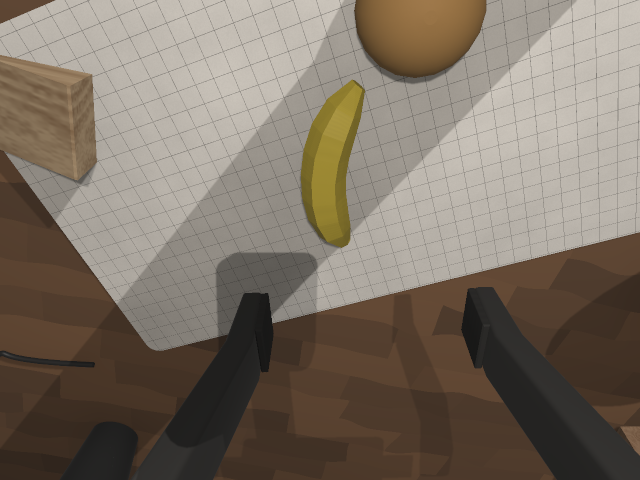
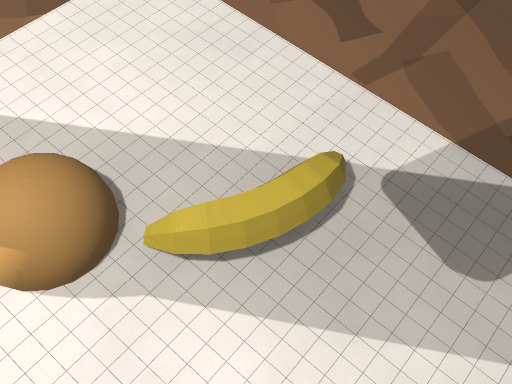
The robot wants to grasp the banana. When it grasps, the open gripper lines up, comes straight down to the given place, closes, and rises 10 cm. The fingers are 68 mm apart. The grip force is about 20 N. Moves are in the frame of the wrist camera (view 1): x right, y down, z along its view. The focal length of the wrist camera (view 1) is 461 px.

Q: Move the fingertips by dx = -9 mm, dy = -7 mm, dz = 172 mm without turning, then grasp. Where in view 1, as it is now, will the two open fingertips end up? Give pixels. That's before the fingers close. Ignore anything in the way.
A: (283, 266) and (376, 263)

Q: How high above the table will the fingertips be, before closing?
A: 14 mm

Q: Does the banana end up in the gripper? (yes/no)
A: no

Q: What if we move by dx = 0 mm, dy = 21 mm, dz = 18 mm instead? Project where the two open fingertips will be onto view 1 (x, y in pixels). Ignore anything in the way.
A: (276, 358) and (449, 355)

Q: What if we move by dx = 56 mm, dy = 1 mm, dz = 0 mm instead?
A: (429, 316) and (624, 312)

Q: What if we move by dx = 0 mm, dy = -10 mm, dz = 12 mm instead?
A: (274, 282) and (453, 277)

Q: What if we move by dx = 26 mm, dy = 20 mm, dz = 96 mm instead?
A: (335, 322) and (456, 319)
